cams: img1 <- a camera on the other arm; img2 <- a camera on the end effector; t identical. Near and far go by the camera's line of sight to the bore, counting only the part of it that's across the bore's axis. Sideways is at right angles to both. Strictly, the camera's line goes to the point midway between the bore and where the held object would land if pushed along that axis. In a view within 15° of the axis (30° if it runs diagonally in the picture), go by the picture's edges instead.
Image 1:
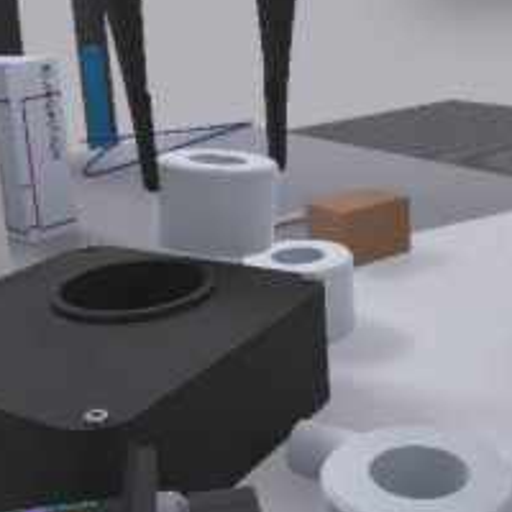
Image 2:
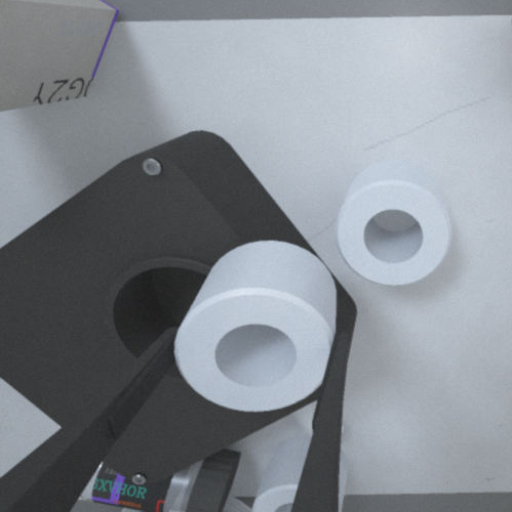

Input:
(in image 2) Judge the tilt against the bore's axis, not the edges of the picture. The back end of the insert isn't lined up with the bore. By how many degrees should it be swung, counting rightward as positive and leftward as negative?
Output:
-7°
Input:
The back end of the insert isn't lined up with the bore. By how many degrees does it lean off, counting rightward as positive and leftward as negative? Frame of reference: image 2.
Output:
+7°
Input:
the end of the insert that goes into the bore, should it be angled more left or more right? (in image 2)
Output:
right
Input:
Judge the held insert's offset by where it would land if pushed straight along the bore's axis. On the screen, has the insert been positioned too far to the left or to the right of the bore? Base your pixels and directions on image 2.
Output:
It has been positioned too far to the right.
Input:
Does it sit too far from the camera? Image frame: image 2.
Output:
No.
